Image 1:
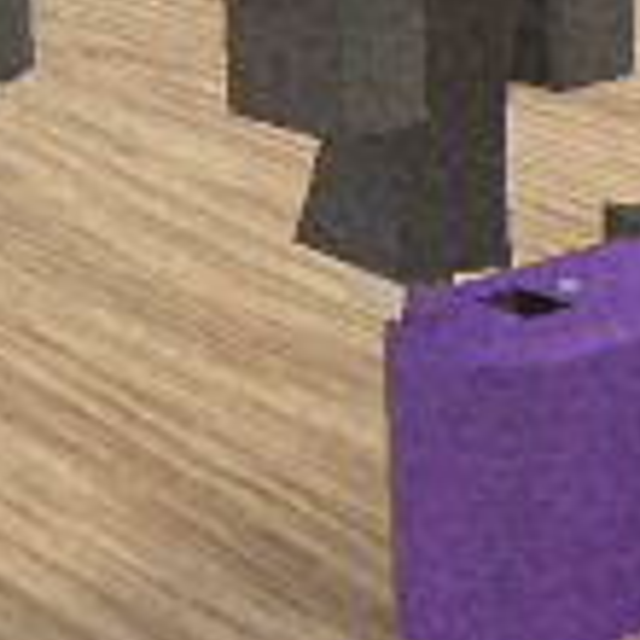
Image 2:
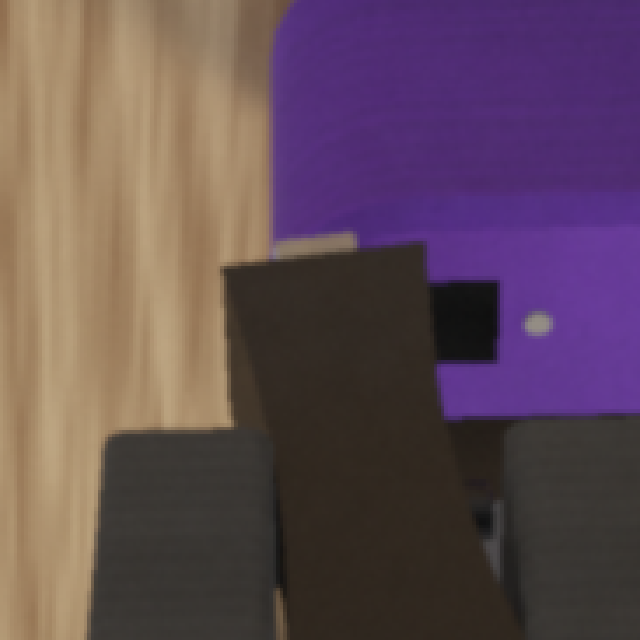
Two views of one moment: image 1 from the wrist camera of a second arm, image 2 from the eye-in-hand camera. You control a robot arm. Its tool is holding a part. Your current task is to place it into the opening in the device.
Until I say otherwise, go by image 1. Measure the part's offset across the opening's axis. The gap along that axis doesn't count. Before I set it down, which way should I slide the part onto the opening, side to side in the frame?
Right

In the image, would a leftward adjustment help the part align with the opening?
No

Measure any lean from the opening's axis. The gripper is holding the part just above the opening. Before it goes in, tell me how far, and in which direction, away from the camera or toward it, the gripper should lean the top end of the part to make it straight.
3 degrees, toward the camera

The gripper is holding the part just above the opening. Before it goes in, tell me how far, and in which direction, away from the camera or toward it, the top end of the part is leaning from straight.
3 degrees, away from the camera

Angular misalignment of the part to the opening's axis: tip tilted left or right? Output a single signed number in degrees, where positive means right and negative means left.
-7

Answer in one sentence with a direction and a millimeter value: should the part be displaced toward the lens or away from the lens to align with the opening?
It should be displaced 2.5 mm away from the lens.

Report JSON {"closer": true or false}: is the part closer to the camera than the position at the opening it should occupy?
{"closer": true}
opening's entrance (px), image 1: (523, 302)
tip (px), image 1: (397, 307)
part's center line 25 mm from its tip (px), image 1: (422, 44)
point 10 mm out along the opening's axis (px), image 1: (520, 200)
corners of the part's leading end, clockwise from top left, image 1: (347, 299), (393, 294), (446, 315), (401, 321)
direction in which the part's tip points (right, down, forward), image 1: [-0.10, 0.97, 0.20]
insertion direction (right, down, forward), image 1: [0.02, 0.97, 0.26]
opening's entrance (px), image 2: (459, 322)
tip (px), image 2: (314, 276)
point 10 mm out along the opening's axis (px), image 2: (469, 427)
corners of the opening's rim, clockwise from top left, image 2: (419, 281), (500, 279), (498, 363), (419, 365)
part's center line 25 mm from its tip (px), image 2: (373, 567)
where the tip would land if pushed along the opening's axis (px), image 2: (314, 269)
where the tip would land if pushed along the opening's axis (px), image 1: (397, 314)

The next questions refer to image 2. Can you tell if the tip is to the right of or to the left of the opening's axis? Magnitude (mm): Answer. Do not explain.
left, 10.5 mm

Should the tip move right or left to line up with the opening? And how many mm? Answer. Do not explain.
right, 10.5 mm
